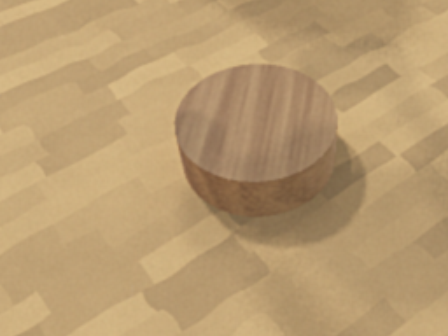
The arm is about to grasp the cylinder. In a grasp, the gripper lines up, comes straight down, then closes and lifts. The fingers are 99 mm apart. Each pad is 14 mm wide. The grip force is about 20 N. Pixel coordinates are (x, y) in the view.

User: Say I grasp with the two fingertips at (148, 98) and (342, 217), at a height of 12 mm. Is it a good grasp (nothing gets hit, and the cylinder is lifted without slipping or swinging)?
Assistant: Yes.
